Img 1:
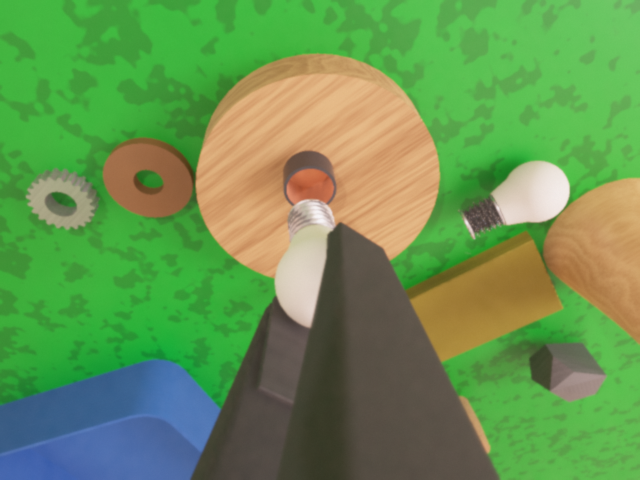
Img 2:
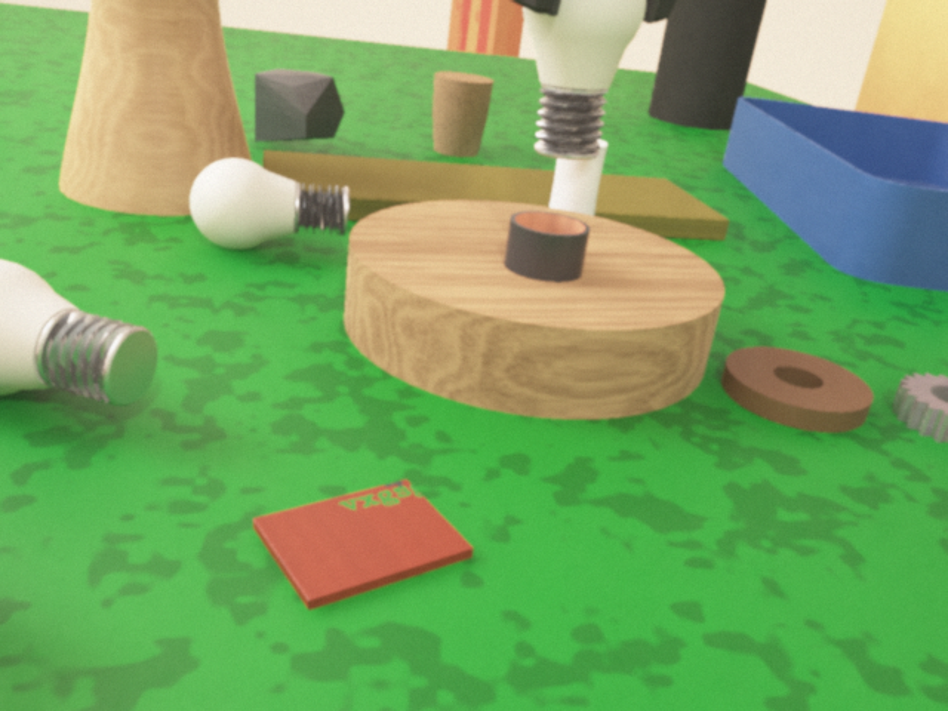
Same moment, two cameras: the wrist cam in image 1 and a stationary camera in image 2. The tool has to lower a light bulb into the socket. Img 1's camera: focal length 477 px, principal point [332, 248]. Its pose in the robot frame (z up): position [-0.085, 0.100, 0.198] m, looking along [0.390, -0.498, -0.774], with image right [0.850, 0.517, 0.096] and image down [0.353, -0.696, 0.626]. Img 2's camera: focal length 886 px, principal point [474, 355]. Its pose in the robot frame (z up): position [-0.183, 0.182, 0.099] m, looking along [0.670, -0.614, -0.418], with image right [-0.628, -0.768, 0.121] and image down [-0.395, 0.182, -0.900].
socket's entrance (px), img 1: [310, 189]
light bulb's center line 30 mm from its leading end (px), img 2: [581, 27]
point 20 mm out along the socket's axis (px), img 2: [562, 146]
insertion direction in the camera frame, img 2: [-0.12, 0.90, 0.42]
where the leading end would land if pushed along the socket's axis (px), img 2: [555, 223]
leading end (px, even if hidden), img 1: [309, 217]
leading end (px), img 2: [566, 153]
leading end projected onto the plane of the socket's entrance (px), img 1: [307, 190]
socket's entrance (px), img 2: [550, 223]
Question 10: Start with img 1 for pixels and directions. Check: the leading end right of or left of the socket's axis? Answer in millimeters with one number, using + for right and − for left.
-1
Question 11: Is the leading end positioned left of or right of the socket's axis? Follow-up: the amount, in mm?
left, 1 mm
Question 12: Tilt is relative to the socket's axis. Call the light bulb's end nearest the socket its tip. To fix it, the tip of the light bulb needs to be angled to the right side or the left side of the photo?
It needs to be angled to the right side.
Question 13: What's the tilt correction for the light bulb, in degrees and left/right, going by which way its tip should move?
2.8° right
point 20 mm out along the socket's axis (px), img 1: [313, 218]
